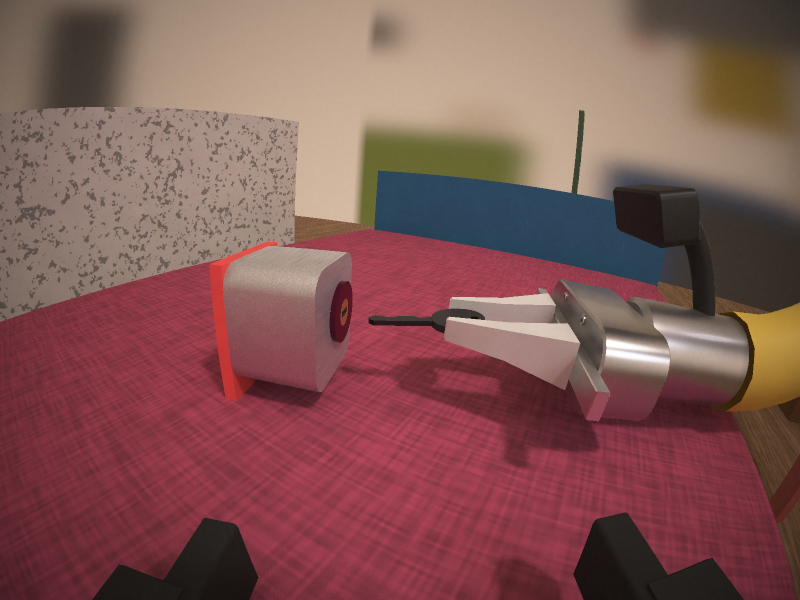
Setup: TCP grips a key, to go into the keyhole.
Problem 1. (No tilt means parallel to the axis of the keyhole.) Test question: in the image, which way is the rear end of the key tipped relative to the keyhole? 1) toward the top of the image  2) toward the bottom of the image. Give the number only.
1
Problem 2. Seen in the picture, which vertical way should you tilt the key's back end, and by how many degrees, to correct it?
Down, 6°
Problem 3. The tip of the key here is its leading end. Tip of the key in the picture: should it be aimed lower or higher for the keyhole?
higher
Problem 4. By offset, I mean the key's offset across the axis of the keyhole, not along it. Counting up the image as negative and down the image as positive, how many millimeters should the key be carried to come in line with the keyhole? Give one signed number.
-2 mm
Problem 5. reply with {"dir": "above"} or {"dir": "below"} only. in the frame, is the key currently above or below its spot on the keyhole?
{"dir": "below"}
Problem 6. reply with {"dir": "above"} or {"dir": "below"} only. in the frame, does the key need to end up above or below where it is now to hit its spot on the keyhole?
{"dir": "above"}
